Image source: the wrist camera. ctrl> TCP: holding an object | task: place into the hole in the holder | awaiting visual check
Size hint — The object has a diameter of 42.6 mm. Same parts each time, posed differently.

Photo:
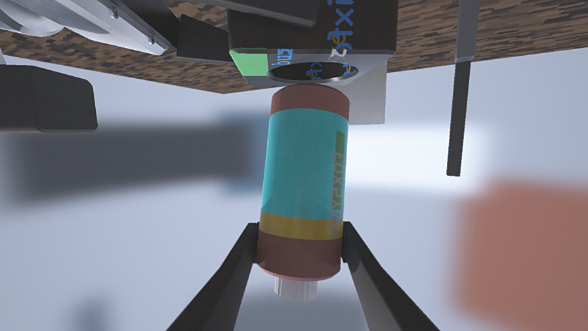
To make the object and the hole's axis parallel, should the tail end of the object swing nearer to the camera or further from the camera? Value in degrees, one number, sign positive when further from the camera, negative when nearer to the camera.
17
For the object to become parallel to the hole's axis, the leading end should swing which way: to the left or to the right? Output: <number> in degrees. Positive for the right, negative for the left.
-5
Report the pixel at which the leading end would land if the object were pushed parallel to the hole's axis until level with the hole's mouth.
[310, 68]
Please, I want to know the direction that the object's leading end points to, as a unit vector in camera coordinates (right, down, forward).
[0.08, -0.99, 0.12]

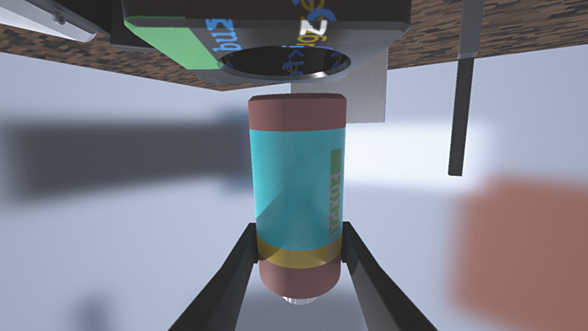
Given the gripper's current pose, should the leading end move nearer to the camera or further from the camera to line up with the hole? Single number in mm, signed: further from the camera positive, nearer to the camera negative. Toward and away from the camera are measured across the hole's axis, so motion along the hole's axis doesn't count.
0.7
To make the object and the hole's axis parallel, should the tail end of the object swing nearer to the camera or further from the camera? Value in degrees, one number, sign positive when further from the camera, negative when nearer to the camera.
-4
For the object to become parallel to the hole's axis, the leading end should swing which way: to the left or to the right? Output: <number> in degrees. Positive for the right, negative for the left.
0
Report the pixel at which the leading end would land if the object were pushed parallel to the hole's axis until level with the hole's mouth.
[296, 67]
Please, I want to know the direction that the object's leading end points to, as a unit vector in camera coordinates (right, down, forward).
[-0.02, -0.97, -0.25]

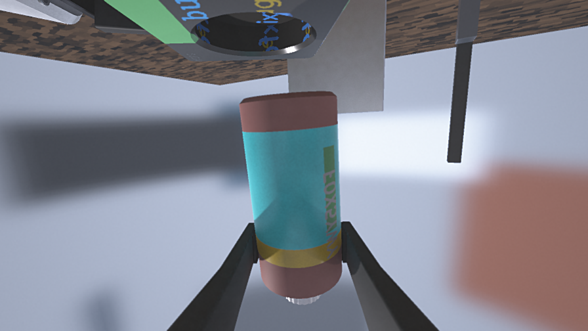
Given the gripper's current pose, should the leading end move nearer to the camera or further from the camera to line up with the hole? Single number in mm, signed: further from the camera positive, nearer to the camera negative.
11.1
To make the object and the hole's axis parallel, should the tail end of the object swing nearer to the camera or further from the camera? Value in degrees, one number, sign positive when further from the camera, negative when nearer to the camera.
-2
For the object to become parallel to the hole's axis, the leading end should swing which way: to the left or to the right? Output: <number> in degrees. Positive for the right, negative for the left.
2
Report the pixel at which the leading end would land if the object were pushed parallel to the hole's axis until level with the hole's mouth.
[284, 30]
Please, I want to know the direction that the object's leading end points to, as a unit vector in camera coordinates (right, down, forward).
[-0.08, -0.97, -0.24]

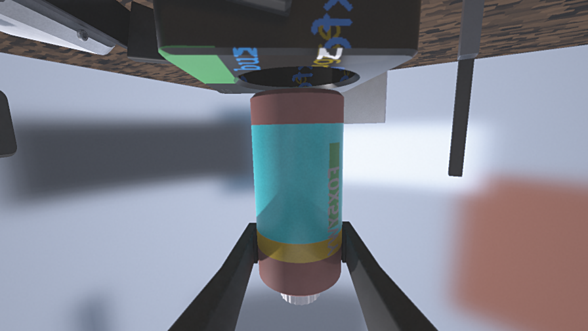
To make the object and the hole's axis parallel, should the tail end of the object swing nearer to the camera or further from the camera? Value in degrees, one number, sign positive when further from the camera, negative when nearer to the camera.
0
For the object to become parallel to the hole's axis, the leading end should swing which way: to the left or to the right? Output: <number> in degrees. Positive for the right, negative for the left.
0
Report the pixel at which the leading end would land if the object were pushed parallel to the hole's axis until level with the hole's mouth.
[296, 82]
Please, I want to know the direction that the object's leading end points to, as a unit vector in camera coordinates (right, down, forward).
[-0.02, -0.98, -0.18]

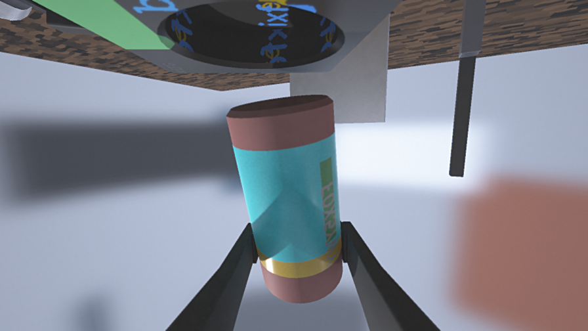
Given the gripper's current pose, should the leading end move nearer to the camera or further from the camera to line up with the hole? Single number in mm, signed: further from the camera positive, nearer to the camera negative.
-14.4
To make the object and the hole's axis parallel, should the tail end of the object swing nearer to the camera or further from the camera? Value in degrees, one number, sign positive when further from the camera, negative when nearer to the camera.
-11
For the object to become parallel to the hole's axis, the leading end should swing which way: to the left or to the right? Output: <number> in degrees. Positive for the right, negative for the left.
7
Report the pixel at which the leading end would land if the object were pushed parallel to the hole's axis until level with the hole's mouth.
[277, 60]
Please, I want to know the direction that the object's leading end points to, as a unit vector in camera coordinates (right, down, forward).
[-0.12, -0.92, -0.37]

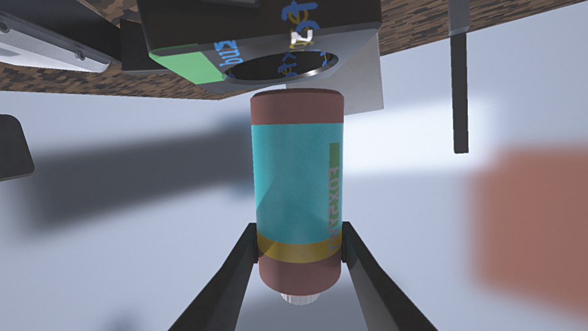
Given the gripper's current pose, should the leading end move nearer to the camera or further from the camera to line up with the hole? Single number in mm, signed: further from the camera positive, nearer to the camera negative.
8.0
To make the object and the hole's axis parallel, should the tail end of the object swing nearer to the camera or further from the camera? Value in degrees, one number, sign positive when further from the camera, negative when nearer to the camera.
0
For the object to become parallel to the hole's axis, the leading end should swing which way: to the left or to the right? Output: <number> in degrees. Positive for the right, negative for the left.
-7
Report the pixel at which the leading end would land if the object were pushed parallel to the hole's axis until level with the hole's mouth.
[292, 65]
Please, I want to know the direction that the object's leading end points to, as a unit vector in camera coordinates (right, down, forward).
[-0.02, -0.98, -0.18]

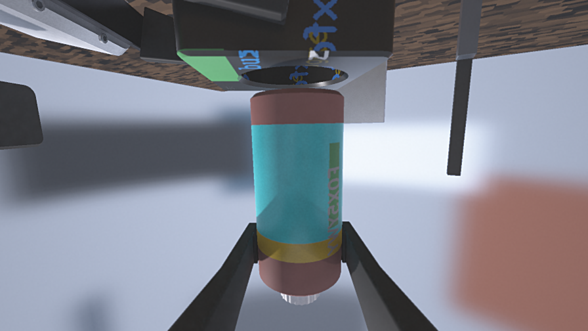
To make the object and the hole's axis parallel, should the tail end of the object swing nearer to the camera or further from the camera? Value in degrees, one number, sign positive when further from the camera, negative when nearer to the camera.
0
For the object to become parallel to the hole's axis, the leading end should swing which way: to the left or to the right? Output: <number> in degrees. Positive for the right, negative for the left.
0
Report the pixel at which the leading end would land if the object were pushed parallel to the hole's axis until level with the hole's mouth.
[296, 73]
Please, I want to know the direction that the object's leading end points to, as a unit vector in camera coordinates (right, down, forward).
[-0.02, -0.98, -0.18]

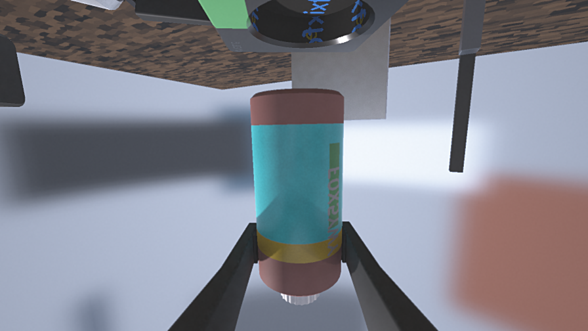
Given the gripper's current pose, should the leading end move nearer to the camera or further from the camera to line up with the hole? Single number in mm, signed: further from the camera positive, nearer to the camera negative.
3.5
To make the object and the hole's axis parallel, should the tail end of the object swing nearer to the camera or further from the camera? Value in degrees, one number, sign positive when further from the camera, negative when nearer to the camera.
0
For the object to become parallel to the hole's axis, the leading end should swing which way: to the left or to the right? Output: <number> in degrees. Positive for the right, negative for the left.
0
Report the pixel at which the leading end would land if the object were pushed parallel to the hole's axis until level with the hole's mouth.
[295, 24]
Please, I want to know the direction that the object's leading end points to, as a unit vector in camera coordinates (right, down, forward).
[-0.02, -0.98, -0.18]
